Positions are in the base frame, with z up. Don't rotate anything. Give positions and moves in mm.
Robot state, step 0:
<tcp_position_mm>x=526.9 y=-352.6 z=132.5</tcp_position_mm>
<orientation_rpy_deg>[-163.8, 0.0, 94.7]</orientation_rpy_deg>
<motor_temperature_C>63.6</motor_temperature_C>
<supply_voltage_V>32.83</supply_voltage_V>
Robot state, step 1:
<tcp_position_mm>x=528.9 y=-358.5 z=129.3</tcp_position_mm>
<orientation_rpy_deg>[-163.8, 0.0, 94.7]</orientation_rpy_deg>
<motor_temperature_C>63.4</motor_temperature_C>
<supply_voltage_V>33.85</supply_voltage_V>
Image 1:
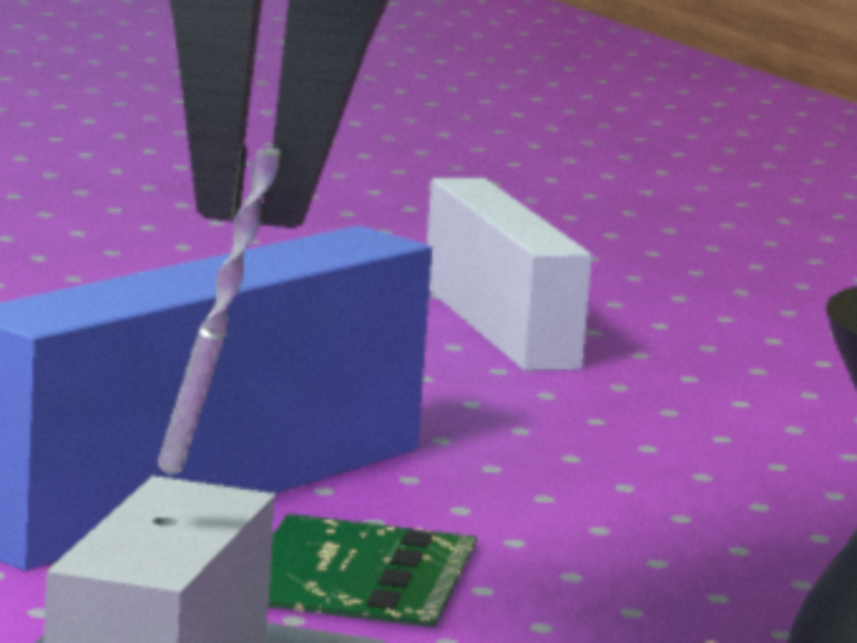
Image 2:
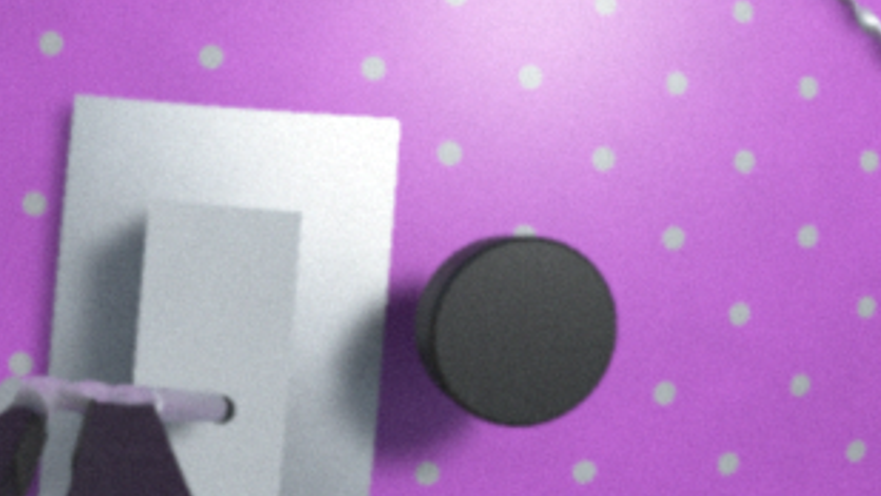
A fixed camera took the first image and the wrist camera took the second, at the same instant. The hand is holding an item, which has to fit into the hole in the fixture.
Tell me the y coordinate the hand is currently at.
-358.5
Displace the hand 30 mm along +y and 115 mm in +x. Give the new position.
x=643.9 y=-328.5 z=129.3
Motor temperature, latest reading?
63.4 C
